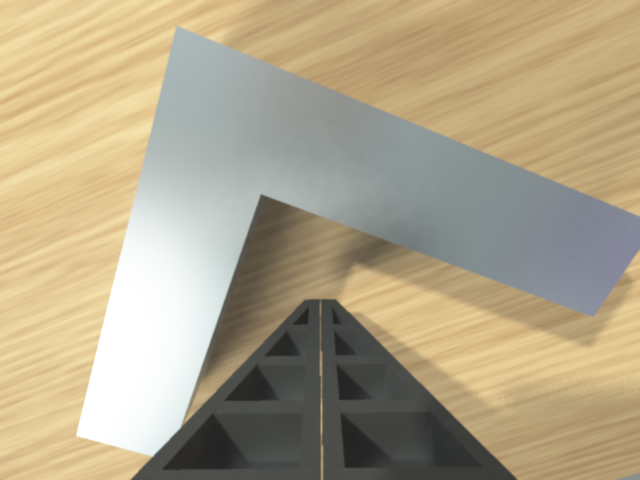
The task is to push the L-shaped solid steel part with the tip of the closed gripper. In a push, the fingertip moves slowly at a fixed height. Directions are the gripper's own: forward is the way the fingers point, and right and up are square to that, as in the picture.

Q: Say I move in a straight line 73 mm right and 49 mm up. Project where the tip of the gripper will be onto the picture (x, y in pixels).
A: (579, 150)

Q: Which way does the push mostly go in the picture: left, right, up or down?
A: right

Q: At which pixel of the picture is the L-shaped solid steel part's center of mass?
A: (299, 229)

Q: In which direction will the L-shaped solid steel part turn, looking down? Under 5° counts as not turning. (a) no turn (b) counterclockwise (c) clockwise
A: b
